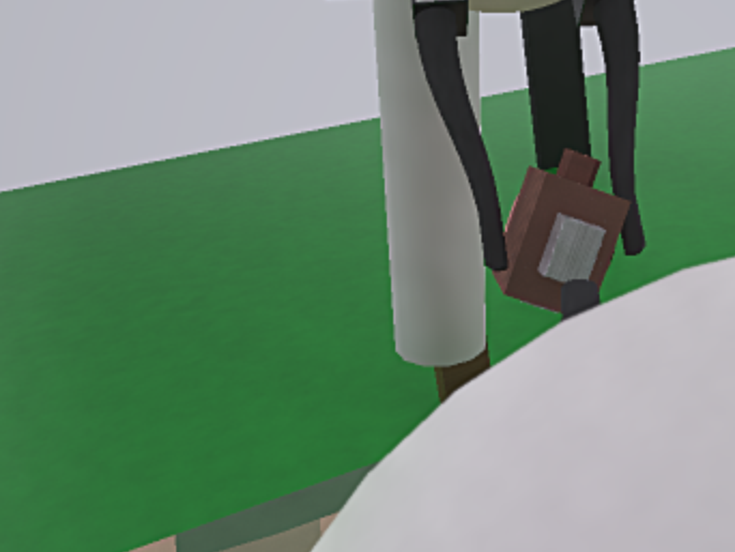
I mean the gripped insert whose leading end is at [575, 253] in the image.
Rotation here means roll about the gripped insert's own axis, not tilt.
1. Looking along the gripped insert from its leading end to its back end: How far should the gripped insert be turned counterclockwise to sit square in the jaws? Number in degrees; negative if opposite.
+25
